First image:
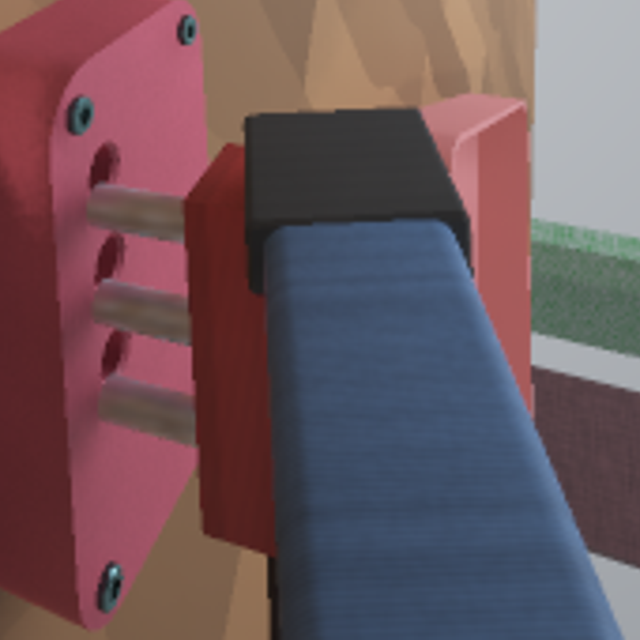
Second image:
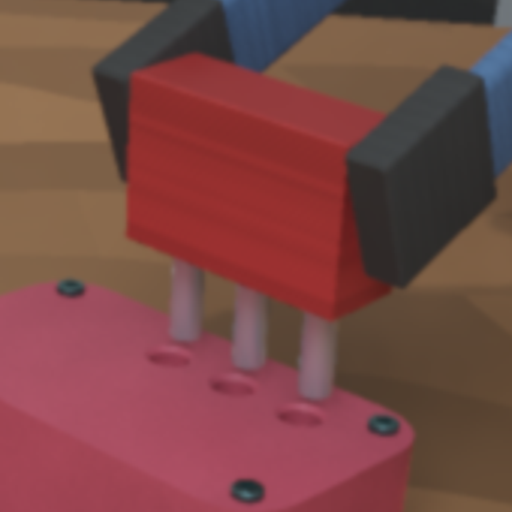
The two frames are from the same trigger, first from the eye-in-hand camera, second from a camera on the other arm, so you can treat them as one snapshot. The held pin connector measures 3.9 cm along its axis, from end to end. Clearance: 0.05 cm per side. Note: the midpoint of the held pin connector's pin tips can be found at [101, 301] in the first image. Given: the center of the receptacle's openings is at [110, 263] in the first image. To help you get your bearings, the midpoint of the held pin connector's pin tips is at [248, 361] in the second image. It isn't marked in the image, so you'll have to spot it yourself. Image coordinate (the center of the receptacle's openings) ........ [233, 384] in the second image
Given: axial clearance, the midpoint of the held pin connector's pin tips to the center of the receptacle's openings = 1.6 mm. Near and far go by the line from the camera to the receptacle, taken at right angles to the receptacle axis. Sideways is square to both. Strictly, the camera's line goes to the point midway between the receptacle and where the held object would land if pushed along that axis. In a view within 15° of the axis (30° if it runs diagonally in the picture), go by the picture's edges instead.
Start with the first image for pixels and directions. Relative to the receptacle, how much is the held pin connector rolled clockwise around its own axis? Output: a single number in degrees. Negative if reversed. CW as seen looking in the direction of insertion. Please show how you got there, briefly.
Across its leading end, its midline runs from [95, 187] to [108, 414]
Matched to the receptacle, that would run from [94, 187] to [108, 414]
So it's rolled about 0°
Final answer: 0
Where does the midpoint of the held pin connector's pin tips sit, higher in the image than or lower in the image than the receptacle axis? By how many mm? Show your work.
Leading end at [101, 301], receptacle at [110, 263]
Gap along the axis ≈ 1.6 mm
Pushed straight in, it lands at [90, 298]
Its miss has a component of 39.0 px toward the bottom of the picture
Scale that way ≈ 9.5 px/mm
Offset = 39.0 / 9.5 = 4.1 mm
Final answer: 4.1 mm lower
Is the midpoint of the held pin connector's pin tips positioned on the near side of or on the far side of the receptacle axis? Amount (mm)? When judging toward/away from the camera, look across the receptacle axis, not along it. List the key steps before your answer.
The first image: leading end at [101, 301], receptacle at [110, 263]
The second image: leading end at [248, 361], receptacle at [233, 384]
Let g be the gap along the axis, d the offset away from the first image's camera, and s the offset downward in the first image
s ≈ 4.1 mm
In the first image it looks 0.1 mm out along the axis: 0.88 g + 0.48 d - 0.01 s = 0.1
In the second image it looks 1.7 mm across the axis (right is positive): -0.97 d - 0.23 s = 1.7
Solving: g = 1.6 mm, d = -2.7 mm
Final answer: 2.7 mm to the near side
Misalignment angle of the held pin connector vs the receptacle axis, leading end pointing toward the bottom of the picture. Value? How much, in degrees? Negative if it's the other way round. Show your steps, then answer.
Leading end at [101, 301]
20 mm back along its center line: [255, 336]
If it were straight, that would be at [251, 343]
The difference has a component of 7.7 px toward the top of the picture
At about 10.71 px/mm, that's 7.7 / 10.71 = 0.7 mm
Its rear end leans asin(0.7 / 20) = 2° that way, so its leading end points toward the bottom of the picture
Final answer: 2
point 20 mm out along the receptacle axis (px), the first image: [253, 299]
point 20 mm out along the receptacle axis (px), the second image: [247, 251]
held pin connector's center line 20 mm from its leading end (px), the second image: [257, 231]
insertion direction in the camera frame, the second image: [-0.07, 0.90, 0.43]
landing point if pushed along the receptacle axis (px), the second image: [247, 372]
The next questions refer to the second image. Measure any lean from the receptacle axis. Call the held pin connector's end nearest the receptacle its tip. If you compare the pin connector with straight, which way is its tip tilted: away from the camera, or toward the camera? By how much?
Away from the camera, 3 degrees
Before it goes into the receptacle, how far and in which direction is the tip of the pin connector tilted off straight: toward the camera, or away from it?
3° away from the camera
